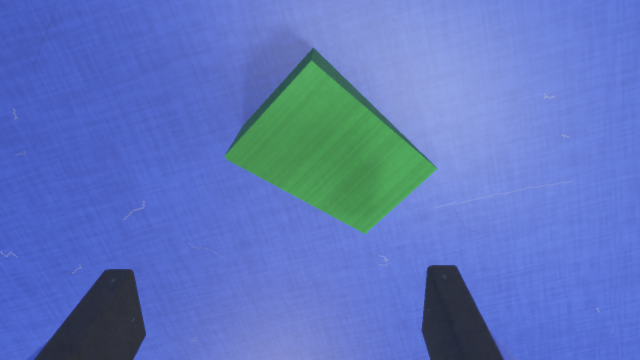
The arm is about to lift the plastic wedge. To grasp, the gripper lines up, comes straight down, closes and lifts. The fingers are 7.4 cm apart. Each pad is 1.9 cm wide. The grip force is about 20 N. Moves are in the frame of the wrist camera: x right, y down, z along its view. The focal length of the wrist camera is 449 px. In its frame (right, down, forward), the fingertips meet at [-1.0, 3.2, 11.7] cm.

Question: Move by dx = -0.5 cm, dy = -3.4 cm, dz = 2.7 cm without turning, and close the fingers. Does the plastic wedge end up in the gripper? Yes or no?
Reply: No
